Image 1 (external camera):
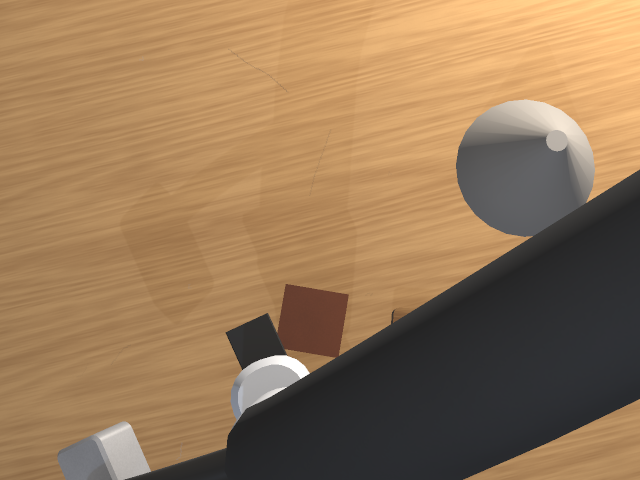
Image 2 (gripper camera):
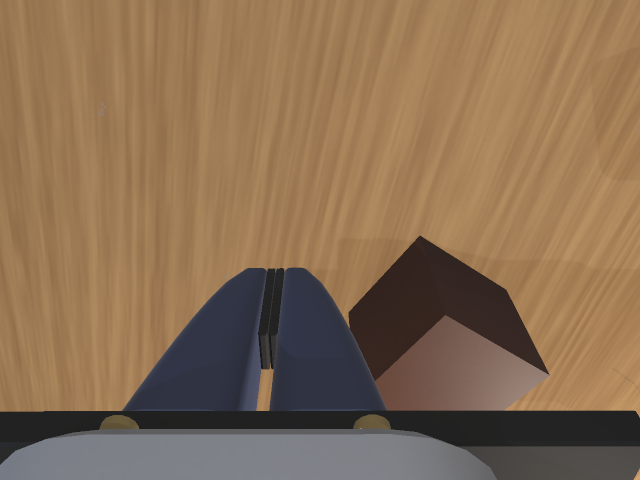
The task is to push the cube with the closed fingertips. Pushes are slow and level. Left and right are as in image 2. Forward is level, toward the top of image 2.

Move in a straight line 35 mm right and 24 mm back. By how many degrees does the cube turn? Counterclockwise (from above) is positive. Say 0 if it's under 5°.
0

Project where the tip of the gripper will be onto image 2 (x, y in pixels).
(414, 358)

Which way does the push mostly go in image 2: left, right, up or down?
right
